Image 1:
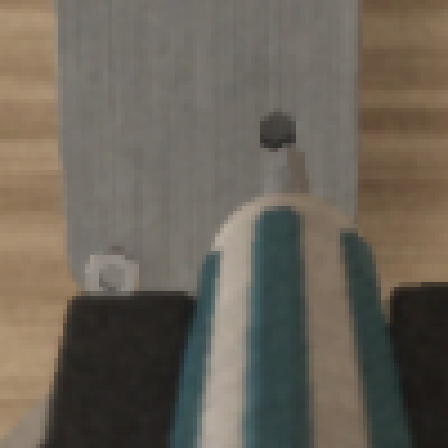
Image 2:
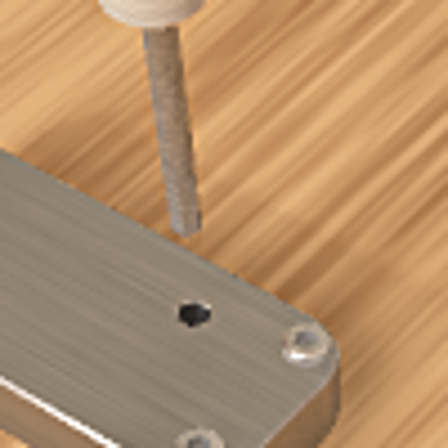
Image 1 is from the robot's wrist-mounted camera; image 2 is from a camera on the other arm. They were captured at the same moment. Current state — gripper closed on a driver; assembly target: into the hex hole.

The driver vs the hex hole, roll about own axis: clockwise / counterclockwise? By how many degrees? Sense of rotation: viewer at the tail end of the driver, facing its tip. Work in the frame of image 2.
Hard to tell from this view: somewhere between 14.0° clockwise and 14.0° counterclockwise. I'd look again from closer, or from another side.

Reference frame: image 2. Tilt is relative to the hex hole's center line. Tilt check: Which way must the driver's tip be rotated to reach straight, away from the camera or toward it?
The tip must be rotated 2.4° toward the camera.

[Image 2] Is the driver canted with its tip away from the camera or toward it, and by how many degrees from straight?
Tip away from the camera, 2.4°

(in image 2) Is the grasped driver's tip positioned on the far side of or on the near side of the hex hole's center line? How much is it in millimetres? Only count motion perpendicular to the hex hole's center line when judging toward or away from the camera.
0.0 mm

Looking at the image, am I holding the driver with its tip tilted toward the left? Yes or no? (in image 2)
No

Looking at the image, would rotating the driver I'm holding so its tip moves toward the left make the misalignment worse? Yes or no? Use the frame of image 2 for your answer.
No
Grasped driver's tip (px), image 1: (287, 163)
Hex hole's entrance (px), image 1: (277, 132)
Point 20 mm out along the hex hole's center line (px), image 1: (289, 174)
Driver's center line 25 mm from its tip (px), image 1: (288, 229)
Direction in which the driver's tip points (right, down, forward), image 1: [0.00, -0.36, 0.93]
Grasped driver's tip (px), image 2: (186, 226)
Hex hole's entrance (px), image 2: (193, 313)
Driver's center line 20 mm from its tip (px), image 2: (170, 107)
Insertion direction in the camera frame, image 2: [0.02, 0.55, 0.84]
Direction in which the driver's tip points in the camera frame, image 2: [0.05, 0.51, 0.86]
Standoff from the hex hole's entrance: 15.5 mm
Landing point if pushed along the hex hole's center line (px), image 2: (193, 312)
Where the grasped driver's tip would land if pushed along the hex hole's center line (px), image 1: (278, 132)
